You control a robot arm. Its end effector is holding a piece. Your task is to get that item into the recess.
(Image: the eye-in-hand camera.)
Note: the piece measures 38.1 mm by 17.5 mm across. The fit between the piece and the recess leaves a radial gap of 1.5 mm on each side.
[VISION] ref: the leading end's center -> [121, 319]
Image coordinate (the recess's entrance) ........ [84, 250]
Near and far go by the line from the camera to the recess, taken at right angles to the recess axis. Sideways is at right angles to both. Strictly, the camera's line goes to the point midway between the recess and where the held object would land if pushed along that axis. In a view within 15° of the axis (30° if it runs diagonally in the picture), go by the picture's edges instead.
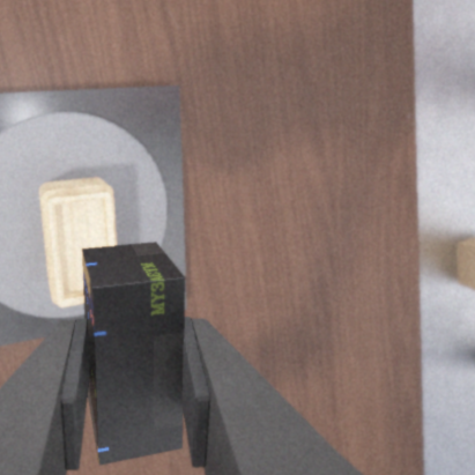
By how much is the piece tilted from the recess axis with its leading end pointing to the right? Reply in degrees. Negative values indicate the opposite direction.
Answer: 3
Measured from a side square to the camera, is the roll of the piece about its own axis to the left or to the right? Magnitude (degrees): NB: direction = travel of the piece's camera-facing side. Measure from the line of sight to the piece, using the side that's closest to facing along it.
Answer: 17° right
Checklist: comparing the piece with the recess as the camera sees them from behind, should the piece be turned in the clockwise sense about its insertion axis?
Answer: No
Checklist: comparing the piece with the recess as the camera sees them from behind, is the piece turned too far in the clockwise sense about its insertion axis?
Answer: Yes
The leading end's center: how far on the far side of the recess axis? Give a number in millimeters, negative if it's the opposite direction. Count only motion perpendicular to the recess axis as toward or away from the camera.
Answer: -7.8
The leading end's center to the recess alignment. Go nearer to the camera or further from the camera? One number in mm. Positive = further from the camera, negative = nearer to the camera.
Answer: 7.8
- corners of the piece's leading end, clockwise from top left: [81, 248], [156, 241], [156, 383], [87, 395]
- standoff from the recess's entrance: 72.0 mm
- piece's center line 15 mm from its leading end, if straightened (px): [138, 355]
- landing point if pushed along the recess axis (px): [78, 233]
